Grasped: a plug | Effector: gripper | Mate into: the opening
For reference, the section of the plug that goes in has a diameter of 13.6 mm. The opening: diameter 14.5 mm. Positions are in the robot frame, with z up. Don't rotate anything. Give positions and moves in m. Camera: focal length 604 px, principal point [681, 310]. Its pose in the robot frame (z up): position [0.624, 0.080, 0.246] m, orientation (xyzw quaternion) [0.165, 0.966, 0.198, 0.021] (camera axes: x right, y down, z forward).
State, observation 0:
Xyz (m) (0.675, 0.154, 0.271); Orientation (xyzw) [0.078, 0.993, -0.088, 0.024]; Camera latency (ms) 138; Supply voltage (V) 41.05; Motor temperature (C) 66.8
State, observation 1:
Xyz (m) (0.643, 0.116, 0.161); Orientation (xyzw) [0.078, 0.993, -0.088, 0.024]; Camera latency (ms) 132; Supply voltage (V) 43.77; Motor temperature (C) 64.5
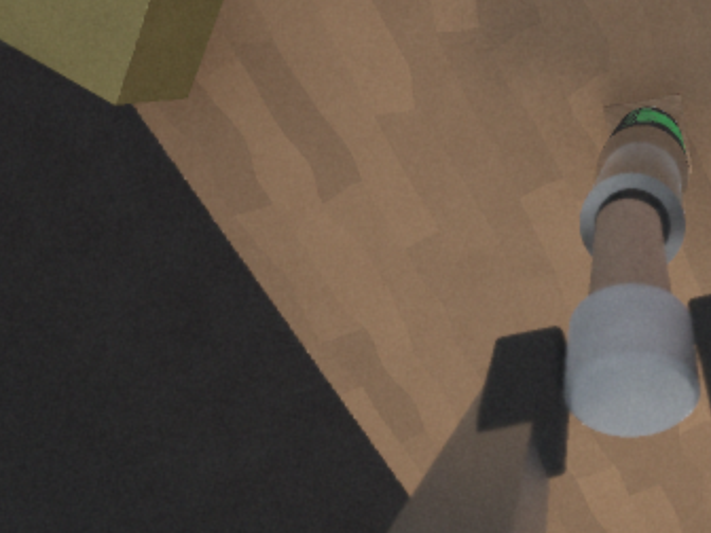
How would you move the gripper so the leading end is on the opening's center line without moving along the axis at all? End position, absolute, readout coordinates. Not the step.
(0.643, 0.117, 0.161)
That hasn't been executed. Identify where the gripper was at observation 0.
(0.675, 0.154, 0.271)
